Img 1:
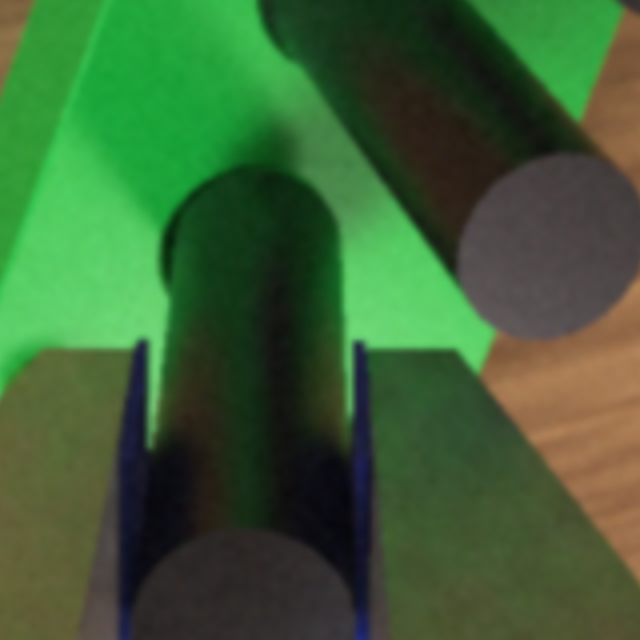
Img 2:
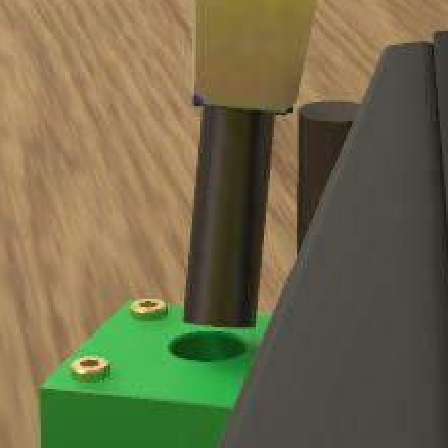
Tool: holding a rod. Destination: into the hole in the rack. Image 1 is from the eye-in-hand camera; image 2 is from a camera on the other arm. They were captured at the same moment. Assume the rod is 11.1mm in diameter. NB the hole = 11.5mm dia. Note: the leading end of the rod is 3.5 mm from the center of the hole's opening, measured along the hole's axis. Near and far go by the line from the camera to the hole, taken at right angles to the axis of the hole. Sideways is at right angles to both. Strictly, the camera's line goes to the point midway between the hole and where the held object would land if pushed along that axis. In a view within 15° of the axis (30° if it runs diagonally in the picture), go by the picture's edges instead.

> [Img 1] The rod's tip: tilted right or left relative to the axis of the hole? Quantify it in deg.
Right, 11 degrees
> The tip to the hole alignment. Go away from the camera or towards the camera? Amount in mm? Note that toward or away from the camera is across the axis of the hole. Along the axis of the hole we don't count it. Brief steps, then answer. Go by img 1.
Img 1: tip at (259, 249), hole at (246, 247)
Img 2: tip at (219, 324), hole at (208, 346)
Let g be the gap along the axis, d the offset away from img 1's camera, and s the offset to the right in img 1
s ≈ 0.7 mm
In img 1 it looks 0.5 mm out along the axis: 0.51 g + 0.86 d = 0.5
In img 2 it looks 3.3 mm out along the axis: 0.93 g - 0.19 d - 0.33 s = 3.3
Solving: g = 3.5 mm, d = -1.5 mm
=> Away, 1.5 mm
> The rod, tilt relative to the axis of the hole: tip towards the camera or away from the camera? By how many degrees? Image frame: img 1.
Away, 13 degrees
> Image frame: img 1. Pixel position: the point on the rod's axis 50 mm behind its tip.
(243, 621)
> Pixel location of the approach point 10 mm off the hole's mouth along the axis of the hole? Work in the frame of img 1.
(286, 316)
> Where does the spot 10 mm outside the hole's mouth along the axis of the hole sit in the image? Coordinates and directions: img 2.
(208, 284)
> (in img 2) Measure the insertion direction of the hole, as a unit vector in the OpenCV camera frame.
[-0.05, 0.95, 0.30]
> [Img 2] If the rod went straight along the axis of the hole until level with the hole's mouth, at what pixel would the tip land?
(219, 345)
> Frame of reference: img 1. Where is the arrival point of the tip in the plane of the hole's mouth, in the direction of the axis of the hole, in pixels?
(245, 226)
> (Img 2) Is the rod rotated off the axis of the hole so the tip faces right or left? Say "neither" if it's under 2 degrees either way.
Left
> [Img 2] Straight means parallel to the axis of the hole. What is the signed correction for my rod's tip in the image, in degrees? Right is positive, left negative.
5°
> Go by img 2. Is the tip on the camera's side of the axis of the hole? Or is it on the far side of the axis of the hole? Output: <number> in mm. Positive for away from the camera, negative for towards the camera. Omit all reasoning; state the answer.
0.2
